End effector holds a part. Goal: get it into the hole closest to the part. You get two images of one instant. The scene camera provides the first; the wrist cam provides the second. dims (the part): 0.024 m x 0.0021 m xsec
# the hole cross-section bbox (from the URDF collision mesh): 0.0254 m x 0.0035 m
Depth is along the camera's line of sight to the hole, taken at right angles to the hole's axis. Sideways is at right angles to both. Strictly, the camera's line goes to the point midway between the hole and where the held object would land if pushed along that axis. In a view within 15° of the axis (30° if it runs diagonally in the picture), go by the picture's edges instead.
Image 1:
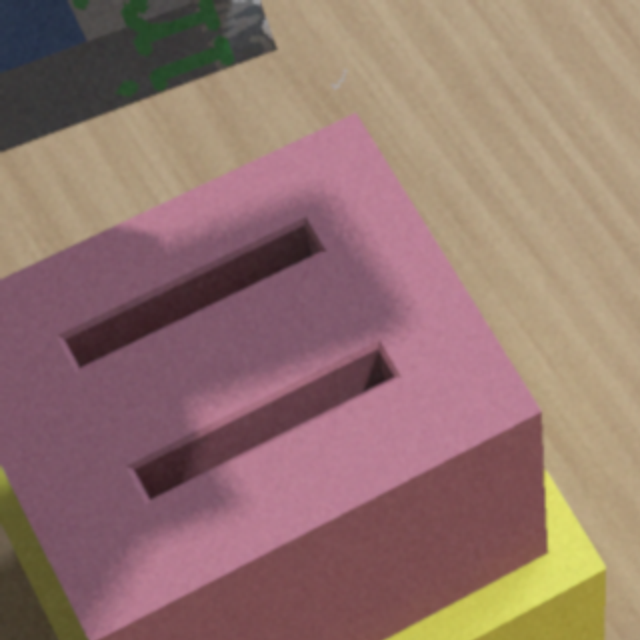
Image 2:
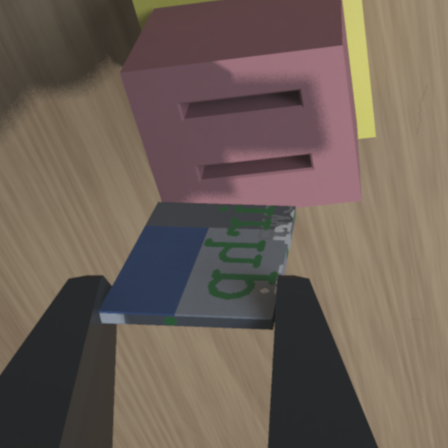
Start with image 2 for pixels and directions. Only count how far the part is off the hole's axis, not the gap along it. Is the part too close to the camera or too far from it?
Too far
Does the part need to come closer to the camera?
Yes.
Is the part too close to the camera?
No.
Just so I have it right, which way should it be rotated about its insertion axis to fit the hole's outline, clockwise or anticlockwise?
Anticlockwise
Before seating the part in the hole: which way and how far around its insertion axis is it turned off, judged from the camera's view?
clockwise 7°
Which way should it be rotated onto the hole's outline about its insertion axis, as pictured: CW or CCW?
CCW
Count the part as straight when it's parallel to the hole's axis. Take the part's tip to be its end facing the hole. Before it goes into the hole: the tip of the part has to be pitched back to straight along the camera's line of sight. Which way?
Toward the lens
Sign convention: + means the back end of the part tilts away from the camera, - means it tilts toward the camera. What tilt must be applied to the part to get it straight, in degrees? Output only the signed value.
+5
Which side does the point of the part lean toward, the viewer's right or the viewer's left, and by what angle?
The viewer's right, 5°
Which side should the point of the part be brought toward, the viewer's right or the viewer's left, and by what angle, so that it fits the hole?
The viewer's left, 5°
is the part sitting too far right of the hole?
yes
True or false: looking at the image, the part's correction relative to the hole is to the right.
False
